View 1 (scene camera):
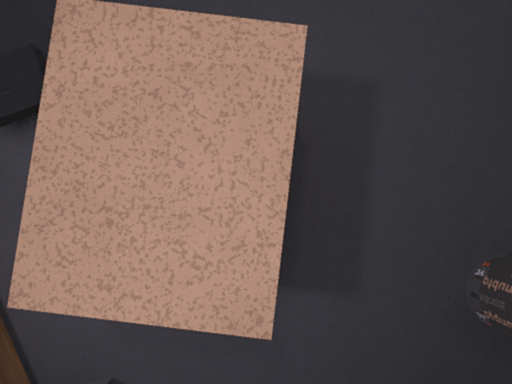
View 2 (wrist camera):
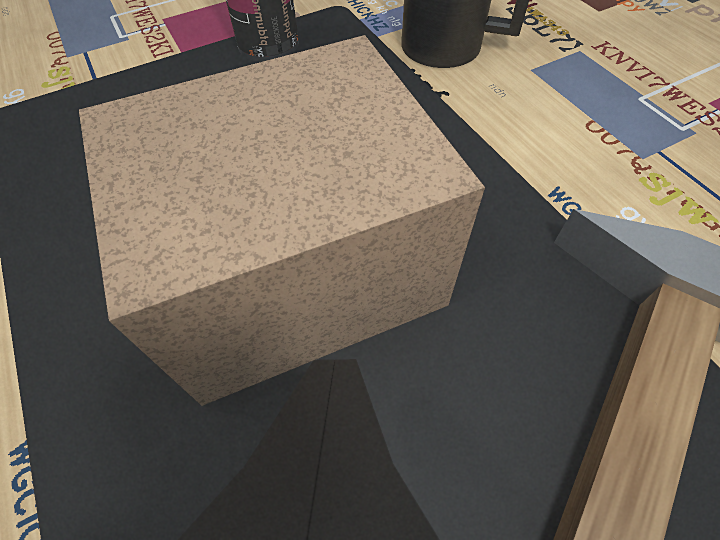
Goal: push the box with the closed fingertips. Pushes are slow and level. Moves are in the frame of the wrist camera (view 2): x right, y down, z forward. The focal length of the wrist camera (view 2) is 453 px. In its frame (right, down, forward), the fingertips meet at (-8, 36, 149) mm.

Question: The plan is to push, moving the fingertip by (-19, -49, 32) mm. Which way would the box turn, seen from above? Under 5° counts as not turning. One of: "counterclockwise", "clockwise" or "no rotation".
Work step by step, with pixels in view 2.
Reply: The push goes from (335, 377) to (293, 235).
In view 2, it goes mostly up.
The center of mass is at (284, 218). Projected to the push's height, it's at (272, 171).
The push's line passes through the center of mass.
Pushing up, through the center of mass, slides it with almost no turn.
Answer: no rotation

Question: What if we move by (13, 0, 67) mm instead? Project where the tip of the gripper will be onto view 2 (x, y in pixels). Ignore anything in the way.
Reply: (369, 344)

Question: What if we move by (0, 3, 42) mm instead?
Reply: (341, 362)
